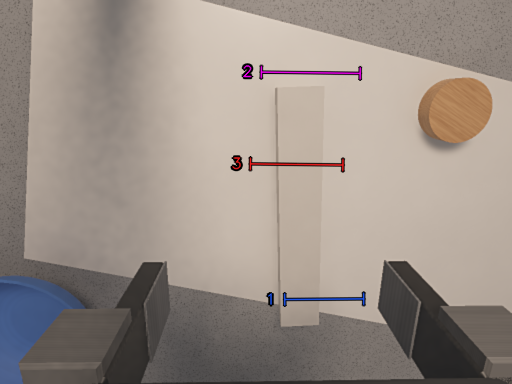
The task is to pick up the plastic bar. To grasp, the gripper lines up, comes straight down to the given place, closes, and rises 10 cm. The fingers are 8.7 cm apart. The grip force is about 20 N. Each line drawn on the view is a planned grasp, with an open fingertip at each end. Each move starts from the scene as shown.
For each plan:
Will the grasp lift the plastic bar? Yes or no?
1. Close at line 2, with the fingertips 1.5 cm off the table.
No
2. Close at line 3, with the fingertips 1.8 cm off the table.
Yes
